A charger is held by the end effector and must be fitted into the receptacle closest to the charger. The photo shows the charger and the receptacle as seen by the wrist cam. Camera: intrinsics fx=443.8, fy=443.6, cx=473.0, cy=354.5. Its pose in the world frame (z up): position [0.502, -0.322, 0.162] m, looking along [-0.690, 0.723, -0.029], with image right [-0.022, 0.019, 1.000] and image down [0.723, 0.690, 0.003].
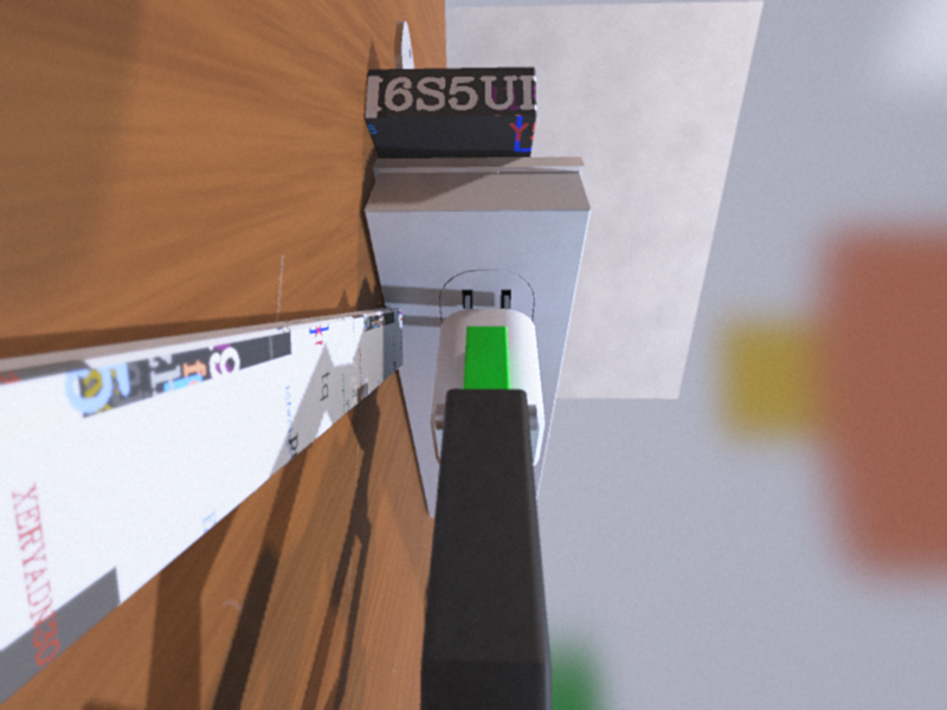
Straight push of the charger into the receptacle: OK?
Yes. It's lined up and straight, so guide it straight in.
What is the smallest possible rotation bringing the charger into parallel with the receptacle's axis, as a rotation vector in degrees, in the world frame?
[0, 0, 0]
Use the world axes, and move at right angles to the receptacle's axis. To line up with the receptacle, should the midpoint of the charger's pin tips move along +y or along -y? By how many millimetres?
0 mm
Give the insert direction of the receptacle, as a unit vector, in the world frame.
[-1.00, 0.00, 0.00]
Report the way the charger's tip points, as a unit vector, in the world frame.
[-1.00, 0.00, 0.00]
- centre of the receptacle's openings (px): (486, 311)
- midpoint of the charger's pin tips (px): (487, 314)
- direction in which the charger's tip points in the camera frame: [0.02, -0.72, 0.69]
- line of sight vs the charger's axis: 41 degrees
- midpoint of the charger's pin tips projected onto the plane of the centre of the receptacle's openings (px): (487, 312)
